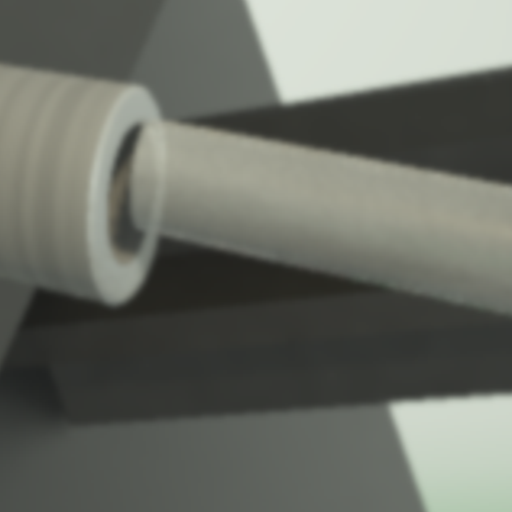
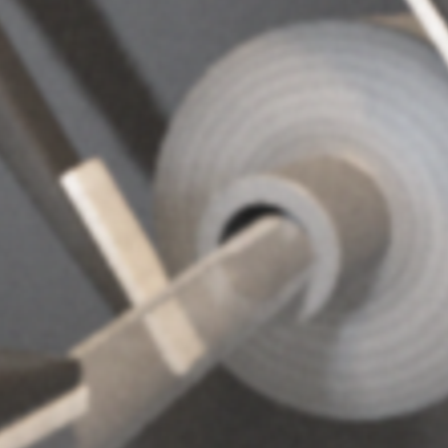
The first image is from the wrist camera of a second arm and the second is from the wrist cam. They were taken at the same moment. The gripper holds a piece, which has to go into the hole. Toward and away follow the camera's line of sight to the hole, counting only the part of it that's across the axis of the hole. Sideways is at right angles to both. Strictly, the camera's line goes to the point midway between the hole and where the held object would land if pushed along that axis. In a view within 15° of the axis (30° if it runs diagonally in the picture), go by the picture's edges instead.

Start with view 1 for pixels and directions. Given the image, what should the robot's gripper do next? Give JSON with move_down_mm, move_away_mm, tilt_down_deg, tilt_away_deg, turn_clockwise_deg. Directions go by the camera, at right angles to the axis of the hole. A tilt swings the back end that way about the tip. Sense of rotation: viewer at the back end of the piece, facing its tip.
{"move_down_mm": 2.1, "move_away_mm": -0.6, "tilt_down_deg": -1, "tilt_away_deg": -5, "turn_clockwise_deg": 0}
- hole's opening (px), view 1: (131, 193)
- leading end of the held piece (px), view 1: (146, 173)
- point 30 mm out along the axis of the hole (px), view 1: (474, 261)
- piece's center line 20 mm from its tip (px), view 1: (366, 219)
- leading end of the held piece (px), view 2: (278, 255)
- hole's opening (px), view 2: (264, 252)
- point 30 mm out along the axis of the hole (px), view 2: (188, 288)
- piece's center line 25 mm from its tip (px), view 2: (217, 303)
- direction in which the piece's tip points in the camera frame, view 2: [0.43, -0.03, 0.90]
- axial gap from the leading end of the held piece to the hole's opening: 0.1 cm
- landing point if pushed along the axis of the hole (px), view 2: (280, 254)
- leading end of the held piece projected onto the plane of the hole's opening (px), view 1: (136, 171)
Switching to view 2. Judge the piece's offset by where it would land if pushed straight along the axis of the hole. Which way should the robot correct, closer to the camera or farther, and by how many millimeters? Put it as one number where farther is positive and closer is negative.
+2 mm
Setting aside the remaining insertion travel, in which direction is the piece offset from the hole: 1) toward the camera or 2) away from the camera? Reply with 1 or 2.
1
